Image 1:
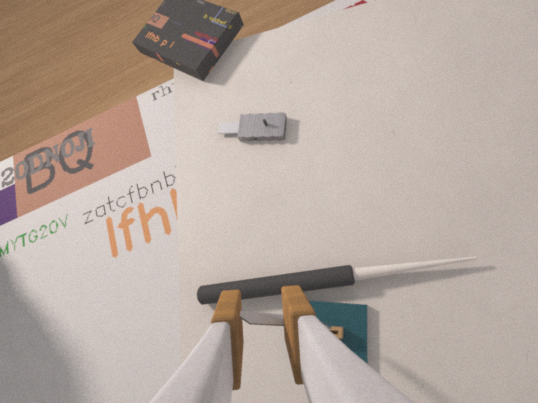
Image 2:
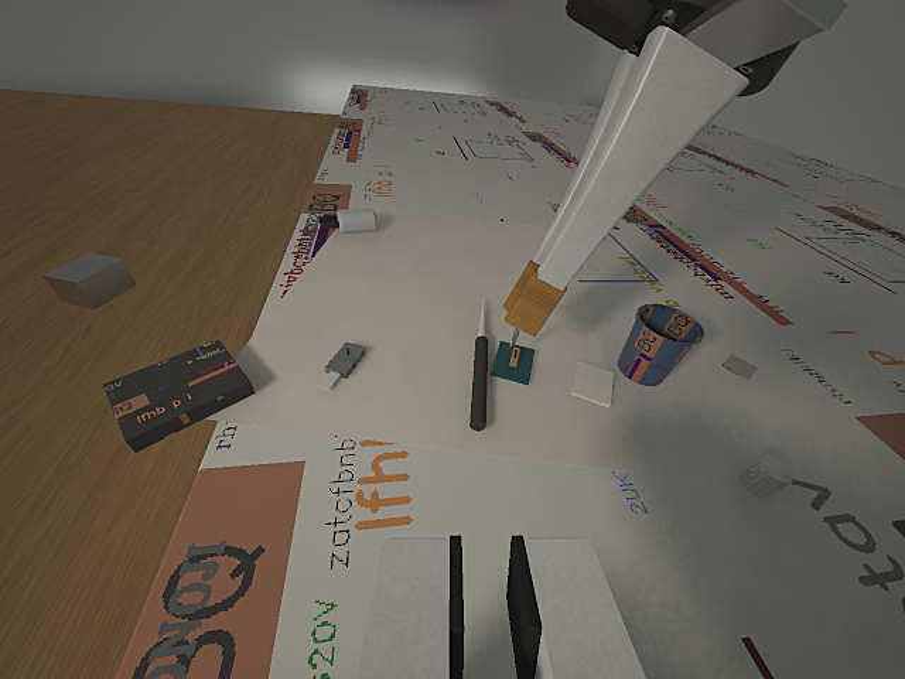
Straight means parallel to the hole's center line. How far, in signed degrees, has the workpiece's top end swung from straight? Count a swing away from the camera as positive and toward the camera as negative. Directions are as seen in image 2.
-21°

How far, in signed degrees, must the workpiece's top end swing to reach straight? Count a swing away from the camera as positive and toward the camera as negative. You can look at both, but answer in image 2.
+21°

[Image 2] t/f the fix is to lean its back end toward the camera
false

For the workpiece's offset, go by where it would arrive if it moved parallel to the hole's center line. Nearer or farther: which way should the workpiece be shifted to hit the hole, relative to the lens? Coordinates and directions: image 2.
Farther

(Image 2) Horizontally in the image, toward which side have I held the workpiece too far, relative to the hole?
The left.

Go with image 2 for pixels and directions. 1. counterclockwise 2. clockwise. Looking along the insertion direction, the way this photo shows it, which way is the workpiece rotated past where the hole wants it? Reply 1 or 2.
2

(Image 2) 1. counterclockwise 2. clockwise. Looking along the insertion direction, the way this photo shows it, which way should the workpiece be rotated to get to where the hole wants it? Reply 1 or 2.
1

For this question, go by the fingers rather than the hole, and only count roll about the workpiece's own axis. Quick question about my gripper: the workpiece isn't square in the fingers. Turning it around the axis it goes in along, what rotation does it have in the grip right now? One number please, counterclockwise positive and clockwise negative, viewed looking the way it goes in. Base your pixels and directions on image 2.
-33°

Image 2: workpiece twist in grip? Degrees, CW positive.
+33°

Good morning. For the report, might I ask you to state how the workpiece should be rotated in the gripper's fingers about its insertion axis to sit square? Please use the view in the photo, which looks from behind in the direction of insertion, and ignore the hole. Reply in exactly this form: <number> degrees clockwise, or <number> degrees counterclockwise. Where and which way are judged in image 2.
33 degrees counterclockwise
